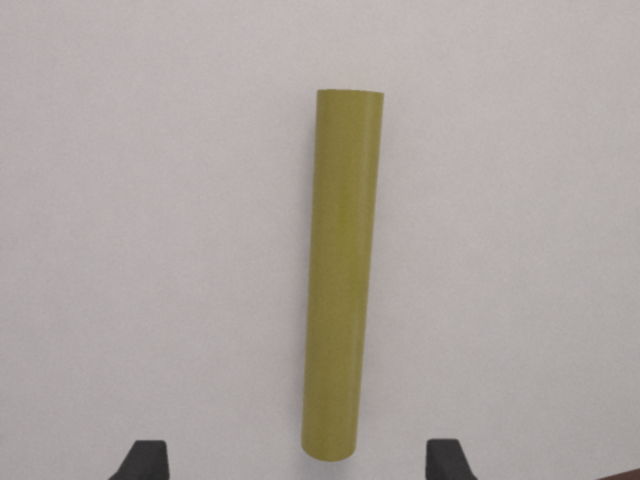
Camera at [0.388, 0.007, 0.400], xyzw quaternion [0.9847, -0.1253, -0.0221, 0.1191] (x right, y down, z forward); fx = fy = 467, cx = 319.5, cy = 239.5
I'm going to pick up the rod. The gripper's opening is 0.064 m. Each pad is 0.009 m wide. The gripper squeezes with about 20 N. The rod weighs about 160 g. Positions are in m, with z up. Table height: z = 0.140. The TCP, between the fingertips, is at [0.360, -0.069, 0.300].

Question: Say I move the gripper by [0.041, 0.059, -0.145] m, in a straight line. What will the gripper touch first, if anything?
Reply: Nothing

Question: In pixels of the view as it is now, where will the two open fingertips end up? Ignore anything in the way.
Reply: [298, 152] and [423, 151]

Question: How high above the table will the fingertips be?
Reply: 0.015 m

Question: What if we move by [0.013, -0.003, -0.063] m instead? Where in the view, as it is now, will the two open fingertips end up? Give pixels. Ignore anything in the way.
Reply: [258, 343] and [427, 341]

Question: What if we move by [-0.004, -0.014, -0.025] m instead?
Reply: [199, 442] and [405, 441]

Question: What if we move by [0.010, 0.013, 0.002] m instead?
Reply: [186, 411] and [457, 409]
